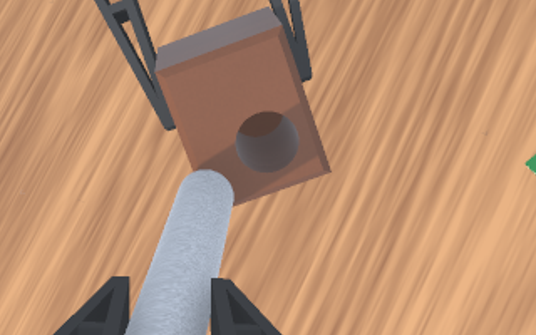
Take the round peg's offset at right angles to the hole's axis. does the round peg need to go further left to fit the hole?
no
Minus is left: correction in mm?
16.0 mm
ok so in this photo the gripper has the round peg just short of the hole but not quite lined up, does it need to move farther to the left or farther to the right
farther to the right
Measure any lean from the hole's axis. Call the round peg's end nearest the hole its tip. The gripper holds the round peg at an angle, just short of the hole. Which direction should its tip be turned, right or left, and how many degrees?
Left, 7 degrees
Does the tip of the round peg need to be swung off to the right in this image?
No.
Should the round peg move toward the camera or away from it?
toward
